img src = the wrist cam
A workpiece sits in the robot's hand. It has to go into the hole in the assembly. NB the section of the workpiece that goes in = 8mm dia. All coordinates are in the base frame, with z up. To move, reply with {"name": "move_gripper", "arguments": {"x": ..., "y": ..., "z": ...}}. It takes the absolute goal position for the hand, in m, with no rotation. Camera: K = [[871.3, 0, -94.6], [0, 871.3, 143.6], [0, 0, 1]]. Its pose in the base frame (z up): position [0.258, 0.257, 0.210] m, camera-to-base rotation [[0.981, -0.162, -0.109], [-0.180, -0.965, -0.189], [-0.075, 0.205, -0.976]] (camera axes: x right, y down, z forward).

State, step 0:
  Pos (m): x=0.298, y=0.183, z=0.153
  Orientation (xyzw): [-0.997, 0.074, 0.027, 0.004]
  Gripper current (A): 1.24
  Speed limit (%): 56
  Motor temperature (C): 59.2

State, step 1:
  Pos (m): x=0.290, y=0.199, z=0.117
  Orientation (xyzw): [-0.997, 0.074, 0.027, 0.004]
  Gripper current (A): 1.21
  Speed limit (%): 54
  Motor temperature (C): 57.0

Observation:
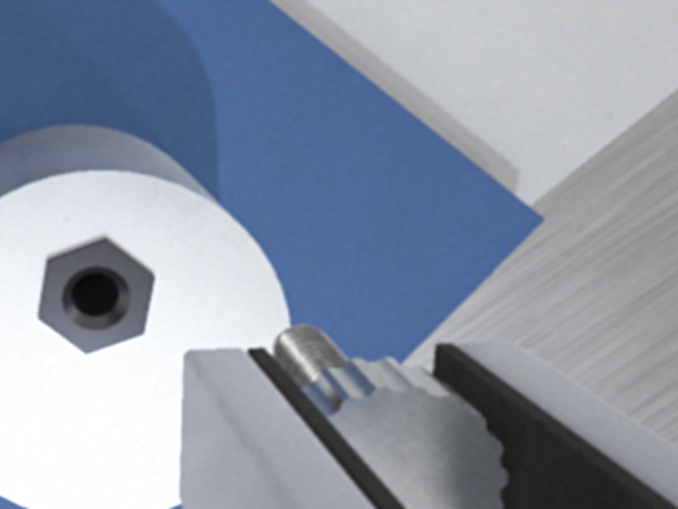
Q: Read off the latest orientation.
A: [-0.997, 0.074, 0.027, 0.004]

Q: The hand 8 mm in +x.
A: {"name": "move_gripper", "arguments": {"x": 0.298, "y": 0.199, "z": 0.117}}
